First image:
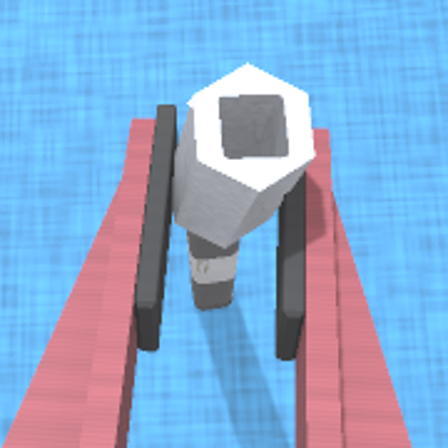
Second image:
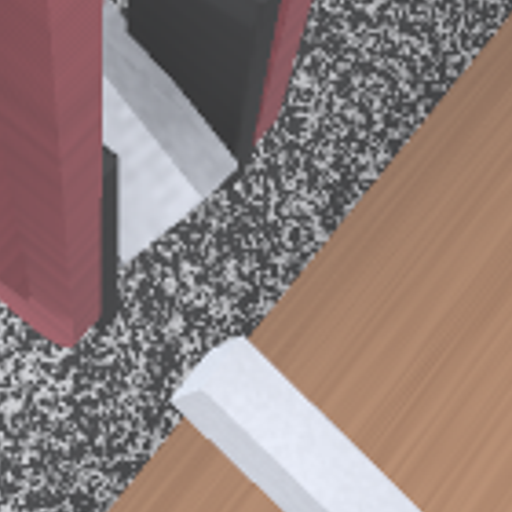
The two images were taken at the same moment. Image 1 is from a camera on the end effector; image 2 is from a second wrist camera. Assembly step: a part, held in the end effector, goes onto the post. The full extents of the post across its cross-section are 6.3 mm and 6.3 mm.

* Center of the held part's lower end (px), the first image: (219, 195)
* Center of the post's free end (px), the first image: (213, 117)
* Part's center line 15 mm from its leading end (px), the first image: (239, 155)
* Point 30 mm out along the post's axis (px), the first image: (214, 24)
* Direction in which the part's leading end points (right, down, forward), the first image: [-0.12, 0.29, 0.95]
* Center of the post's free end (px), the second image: (205, 368)
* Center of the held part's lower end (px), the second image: (166, 226)
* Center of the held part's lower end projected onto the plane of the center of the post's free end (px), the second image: (284, 343)
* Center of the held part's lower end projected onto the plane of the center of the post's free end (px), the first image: (218, 219)

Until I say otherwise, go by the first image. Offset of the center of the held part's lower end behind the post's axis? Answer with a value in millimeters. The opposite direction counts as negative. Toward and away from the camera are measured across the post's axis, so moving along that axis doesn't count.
-14.6

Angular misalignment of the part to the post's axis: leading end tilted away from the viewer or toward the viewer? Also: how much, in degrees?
2° toward

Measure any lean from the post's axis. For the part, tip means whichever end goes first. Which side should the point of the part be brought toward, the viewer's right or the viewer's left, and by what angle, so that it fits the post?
The viewer's right, 8°
